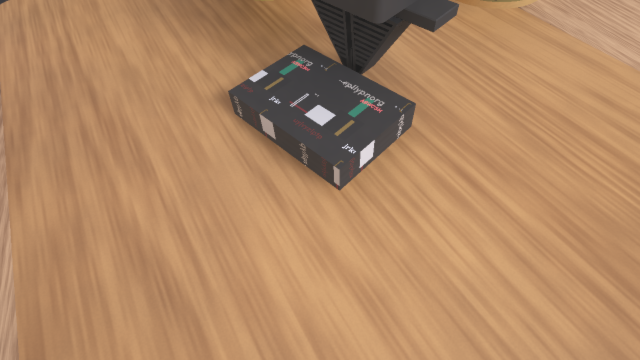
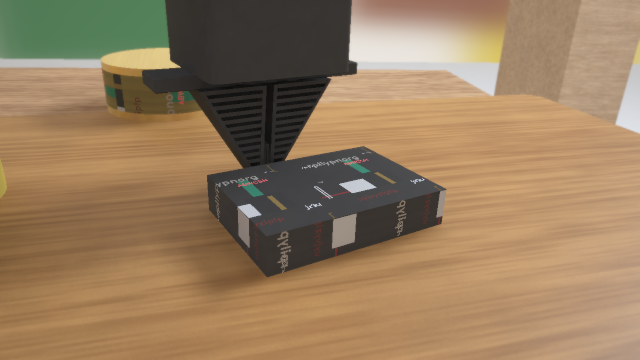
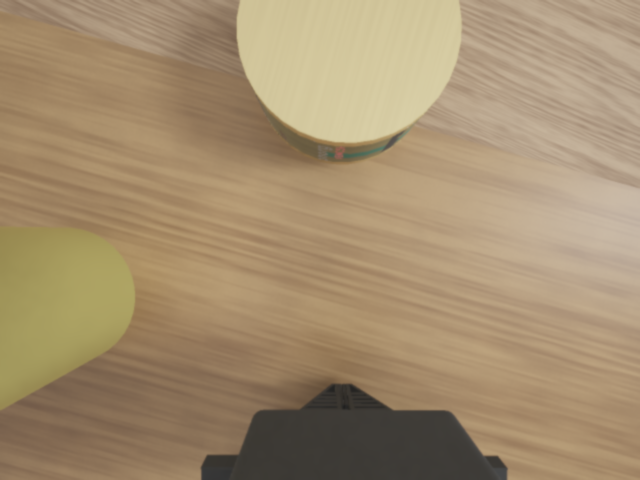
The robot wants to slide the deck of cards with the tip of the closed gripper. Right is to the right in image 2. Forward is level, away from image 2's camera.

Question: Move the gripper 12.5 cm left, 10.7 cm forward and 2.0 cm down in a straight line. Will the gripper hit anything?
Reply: Yes.
